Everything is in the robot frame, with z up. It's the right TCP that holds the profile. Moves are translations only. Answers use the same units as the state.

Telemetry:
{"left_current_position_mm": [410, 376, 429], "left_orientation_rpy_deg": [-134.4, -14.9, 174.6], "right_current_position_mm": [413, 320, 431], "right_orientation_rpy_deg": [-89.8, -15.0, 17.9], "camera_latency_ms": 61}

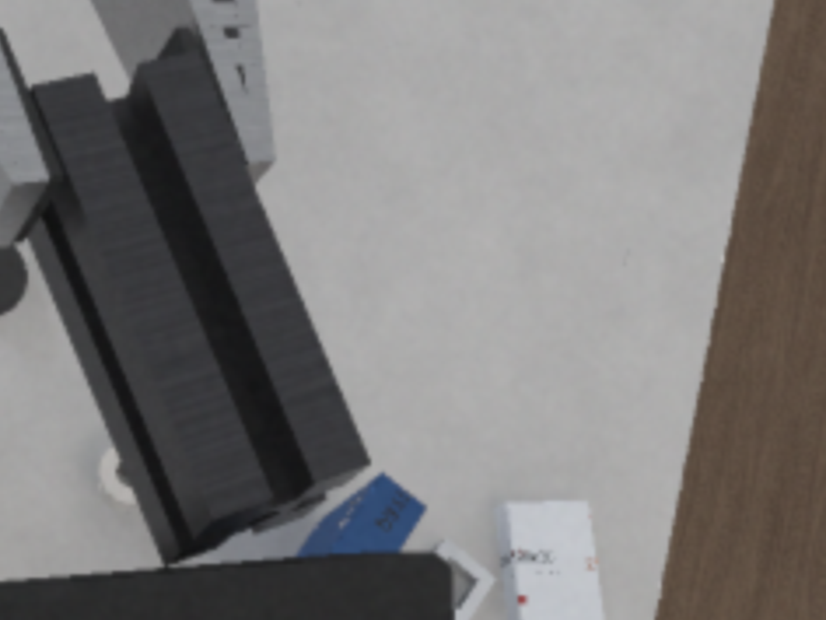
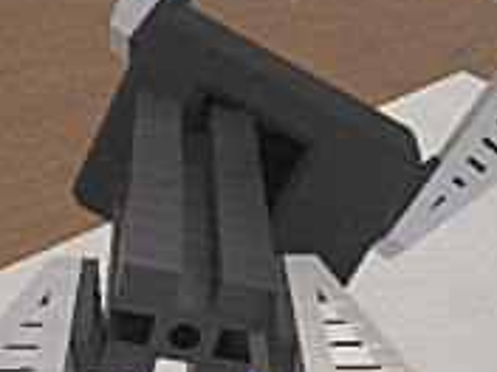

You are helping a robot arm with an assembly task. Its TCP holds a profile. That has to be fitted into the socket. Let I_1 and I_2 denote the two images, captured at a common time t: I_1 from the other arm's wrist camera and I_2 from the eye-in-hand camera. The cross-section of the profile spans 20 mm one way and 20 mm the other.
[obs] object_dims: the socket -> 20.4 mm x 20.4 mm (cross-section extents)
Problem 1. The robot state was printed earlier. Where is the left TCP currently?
[410, 376, 429]
